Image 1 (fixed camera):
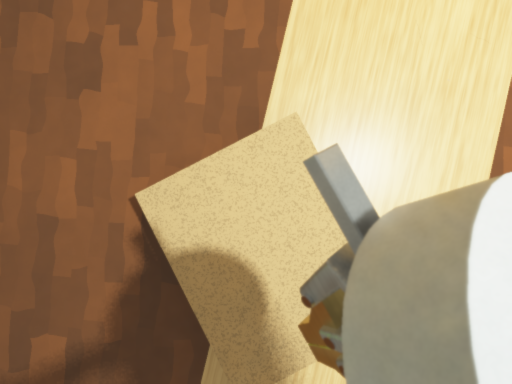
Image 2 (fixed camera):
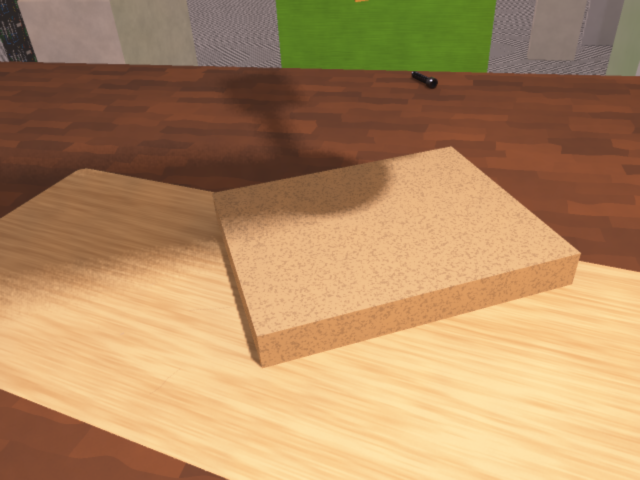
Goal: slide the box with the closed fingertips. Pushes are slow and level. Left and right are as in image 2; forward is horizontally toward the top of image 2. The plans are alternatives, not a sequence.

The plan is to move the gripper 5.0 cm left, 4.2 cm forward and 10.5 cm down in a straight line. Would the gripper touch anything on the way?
No.

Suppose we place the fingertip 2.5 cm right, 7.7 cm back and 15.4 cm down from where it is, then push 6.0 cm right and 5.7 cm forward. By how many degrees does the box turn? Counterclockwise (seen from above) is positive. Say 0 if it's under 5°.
14

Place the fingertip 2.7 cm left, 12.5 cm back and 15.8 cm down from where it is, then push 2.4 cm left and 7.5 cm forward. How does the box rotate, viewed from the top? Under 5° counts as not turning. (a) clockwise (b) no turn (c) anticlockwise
a

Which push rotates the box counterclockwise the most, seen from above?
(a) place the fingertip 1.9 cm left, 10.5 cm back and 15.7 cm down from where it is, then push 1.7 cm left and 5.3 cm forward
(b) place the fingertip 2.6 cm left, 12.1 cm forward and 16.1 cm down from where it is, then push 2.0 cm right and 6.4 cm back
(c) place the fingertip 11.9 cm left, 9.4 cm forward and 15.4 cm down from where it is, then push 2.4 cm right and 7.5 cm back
(c)

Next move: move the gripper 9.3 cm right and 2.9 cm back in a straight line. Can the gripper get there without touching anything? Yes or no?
Yes

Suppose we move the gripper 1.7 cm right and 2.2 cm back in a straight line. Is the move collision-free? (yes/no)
yes

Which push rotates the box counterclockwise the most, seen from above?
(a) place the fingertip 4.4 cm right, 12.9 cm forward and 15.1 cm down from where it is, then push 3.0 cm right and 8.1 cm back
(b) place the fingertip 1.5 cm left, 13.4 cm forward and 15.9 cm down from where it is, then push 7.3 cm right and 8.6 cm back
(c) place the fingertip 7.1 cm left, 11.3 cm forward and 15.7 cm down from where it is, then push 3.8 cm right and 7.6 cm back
(c)
